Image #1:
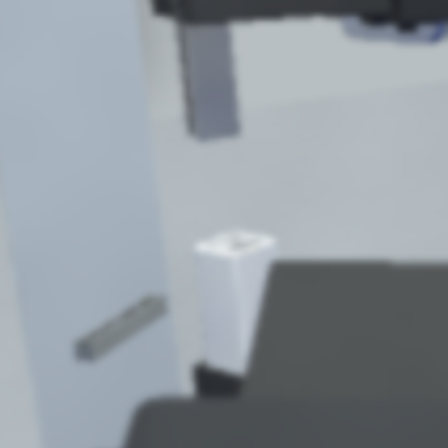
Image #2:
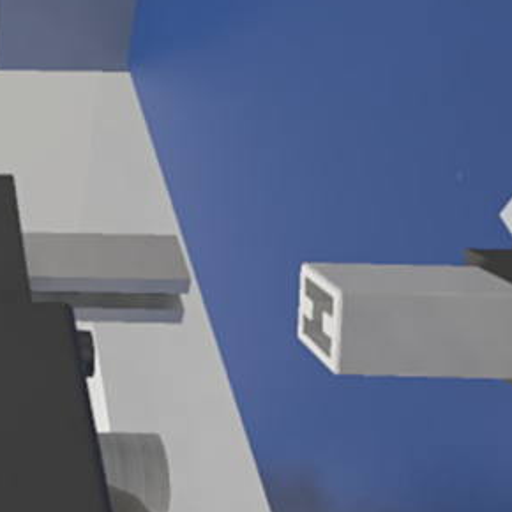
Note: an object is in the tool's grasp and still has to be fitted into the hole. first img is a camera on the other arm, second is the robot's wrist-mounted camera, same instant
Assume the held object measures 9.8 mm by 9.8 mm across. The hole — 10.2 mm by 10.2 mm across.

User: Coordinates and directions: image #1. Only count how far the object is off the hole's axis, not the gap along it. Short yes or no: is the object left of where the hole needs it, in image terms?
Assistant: Yes

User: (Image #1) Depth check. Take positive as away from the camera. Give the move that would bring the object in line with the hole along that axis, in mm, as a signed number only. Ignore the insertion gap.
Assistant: -7.5

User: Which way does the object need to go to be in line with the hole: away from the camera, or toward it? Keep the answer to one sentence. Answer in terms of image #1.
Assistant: It needs to go toward the camera.

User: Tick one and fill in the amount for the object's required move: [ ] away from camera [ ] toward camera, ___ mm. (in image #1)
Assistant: Toward camera, 7.5 mm
